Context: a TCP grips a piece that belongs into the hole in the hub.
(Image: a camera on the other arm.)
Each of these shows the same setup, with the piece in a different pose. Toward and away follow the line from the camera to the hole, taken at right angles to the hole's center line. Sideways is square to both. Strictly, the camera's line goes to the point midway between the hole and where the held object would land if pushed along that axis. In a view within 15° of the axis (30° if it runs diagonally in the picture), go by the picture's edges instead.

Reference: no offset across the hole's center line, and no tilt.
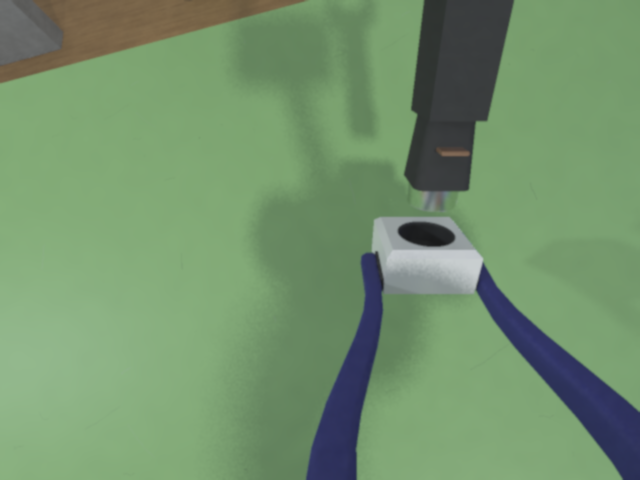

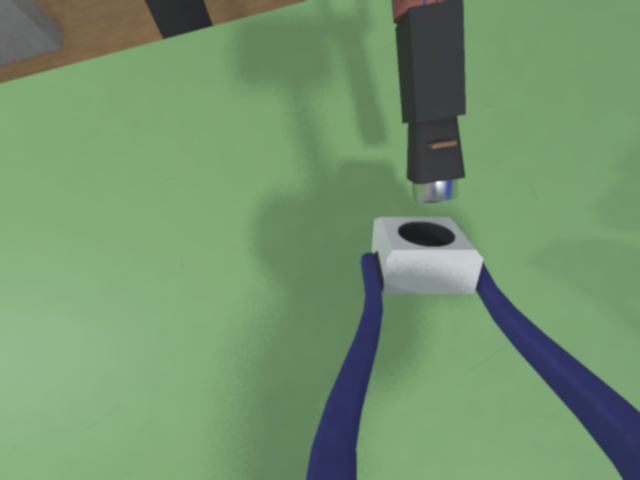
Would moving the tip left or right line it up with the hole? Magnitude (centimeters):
0.1 cm left

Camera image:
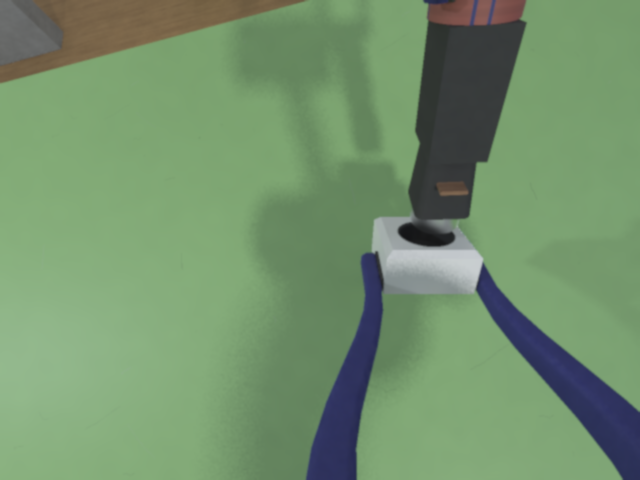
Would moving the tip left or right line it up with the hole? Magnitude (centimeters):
0.2 cm left

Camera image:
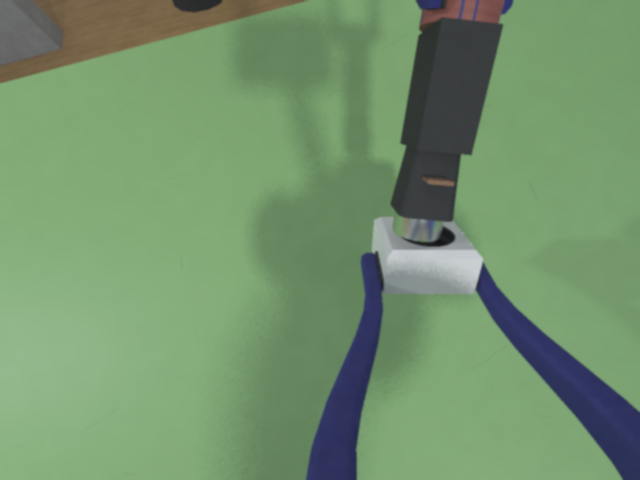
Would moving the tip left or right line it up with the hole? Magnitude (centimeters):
0.3 cm right

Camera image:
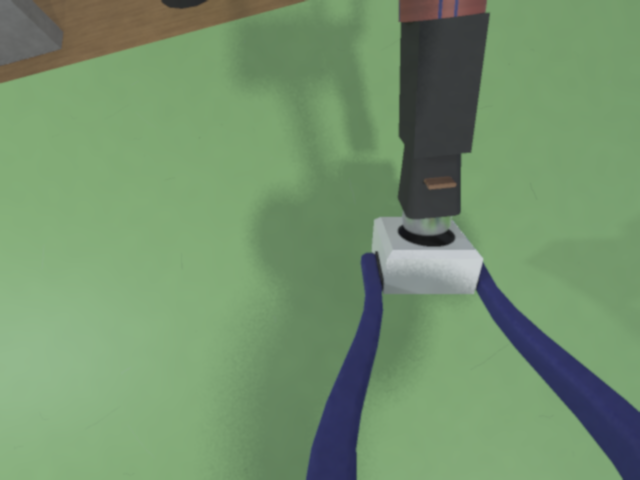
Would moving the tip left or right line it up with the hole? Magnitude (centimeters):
0.0 cm

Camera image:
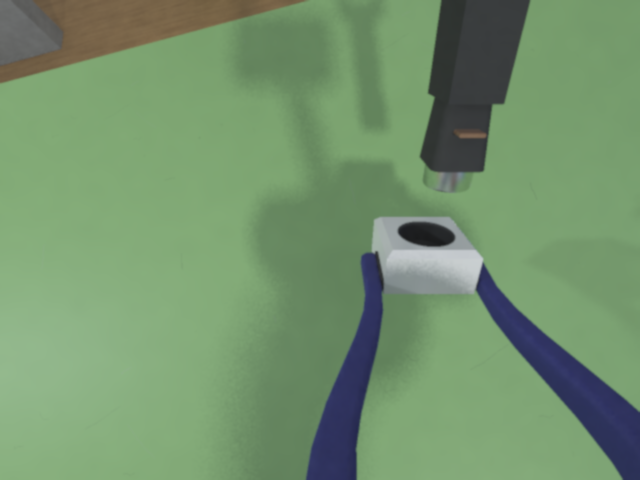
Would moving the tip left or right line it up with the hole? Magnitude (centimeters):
0.4 cm left

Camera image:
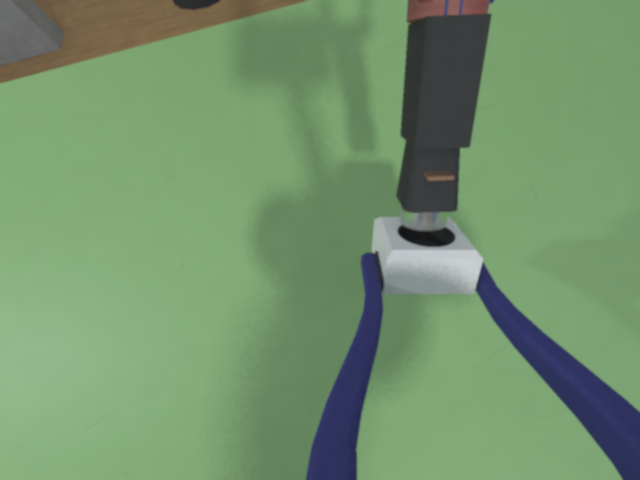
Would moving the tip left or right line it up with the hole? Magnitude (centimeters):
0.2 cm right

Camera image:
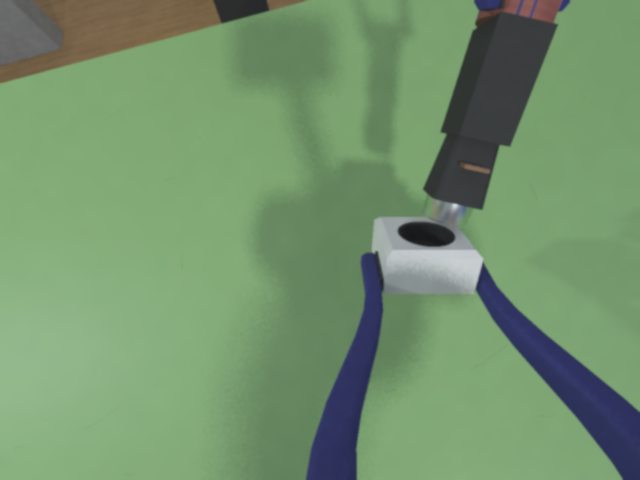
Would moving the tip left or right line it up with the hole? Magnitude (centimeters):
0.5 cm left
